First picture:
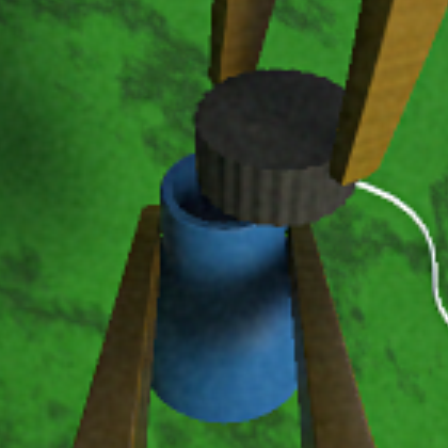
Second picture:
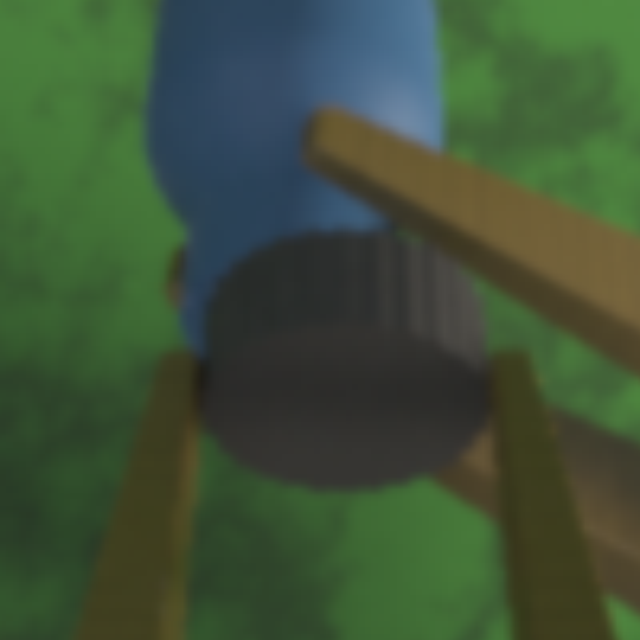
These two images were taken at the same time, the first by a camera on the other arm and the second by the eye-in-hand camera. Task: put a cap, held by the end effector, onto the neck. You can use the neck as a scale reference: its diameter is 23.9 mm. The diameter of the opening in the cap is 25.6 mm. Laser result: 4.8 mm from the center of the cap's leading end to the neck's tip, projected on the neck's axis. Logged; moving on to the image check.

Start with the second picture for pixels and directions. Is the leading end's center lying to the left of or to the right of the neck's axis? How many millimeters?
right, 6.4 mm

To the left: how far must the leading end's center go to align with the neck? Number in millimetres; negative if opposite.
6.4

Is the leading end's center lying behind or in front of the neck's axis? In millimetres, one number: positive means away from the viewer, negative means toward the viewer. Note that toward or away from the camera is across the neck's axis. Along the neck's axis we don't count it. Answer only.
-7.3

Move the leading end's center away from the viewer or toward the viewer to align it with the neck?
away

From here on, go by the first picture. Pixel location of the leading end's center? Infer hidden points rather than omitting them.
(277, 170)

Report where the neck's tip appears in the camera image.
(223, 186)

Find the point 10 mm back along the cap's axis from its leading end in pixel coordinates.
(279, 127)

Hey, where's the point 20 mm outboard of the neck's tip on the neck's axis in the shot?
(223, 100)

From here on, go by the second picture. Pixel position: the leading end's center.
(345, 319)

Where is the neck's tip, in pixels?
(286, 327)

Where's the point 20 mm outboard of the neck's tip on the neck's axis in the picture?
(282, 474)

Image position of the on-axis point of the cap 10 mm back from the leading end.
(345, 393)

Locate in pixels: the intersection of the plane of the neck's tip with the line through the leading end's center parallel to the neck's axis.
(345, 286)

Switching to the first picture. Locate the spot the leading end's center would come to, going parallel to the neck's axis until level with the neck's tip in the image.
(276, 189)

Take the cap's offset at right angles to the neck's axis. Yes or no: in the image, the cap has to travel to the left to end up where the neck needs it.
Yes
